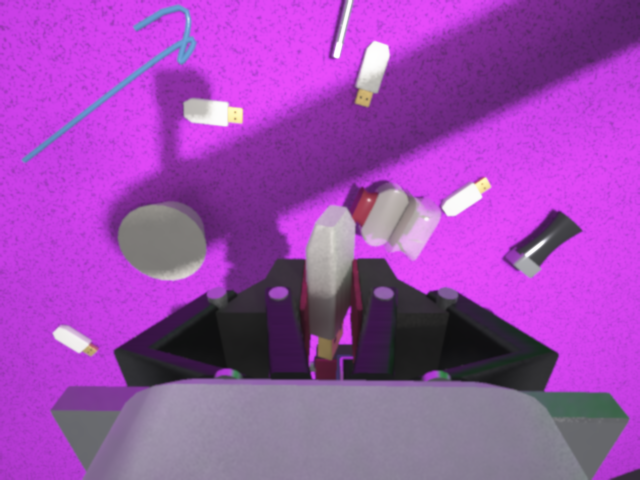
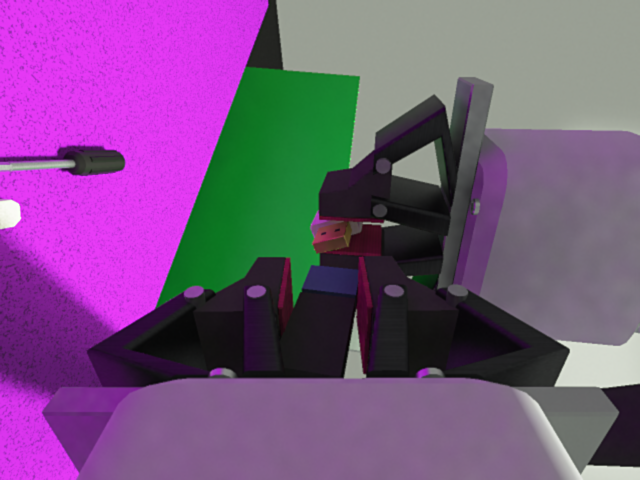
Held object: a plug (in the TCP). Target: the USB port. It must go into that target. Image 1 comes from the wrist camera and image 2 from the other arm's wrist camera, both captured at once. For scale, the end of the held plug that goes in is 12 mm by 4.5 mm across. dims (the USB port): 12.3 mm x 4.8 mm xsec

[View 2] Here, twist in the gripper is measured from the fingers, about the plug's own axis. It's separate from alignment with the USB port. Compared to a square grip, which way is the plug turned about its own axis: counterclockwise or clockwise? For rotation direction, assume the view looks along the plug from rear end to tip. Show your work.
Across its tip, its midline runs from (314, 248) to (346, 241)
Square in the fingers, that would run from (312, 243) to (347, 246)
So it's rolled about 20° clockwise
Answer: clockwise

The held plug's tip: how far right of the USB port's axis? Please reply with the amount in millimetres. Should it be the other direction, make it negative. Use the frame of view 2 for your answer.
-5.1

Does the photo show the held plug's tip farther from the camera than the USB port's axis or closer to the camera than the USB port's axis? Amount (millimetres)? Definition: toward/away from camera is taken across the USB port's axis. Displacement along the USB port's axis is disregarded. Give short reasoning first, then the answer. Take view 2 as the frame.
View 2: tip at (330, 245), USB port at (335, 277)
View 1: tip at (331, 344), USB port at (350, 374)
Let g be the gap along the axis, d the offset away from view 2's camera, and s the offset to the right in view 2
s ≈ -5.1 mm
In view 2 it looks 10.0 mm out along the axis: 0.6 g - 0.8 d - 0.03 s = 10.0
In view 1 it looks 8.4 mm out along the axis: 0.6 g + 0.27 d - 0.75 s = 8.4
Solving: g = 9.8 mm, d = -4.9 mm
Answer: closer, 4.9 mm

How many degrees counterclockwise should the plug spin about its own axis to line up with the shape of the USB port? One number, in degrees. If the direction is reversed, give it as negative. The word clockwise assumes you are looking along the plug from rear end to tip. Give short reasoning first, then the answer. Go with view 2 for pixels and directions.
Across its tip, its midline runs from (314, 248) to (346, 241)
Matched to the USB port, that would run from (312, 243) to (347, 246)
So it's rolled about 20° clockwise
Answer: 20
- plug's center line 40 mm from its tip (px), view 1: (331, 238)
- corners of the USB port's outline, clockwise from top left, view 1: (342, 358), (356, 358), (358, 391), (343, 390)
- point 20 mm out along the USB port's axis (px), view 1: (351, 330)
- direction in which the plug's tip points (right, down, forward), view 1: [0.02, 0.86, 0.51]
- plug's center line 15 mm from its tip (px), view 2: (336, 225)
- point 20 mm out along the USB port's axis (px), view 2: (344, 246)
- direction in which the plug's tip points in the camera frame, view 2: [-0.19, 0.47, -0.86]
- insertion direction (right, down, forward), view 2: [-0.21, 0.47, -0.86]
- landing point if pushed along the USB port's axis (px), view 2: (324, 260)
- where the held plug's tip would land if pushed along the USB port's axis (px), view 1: (331, 364)
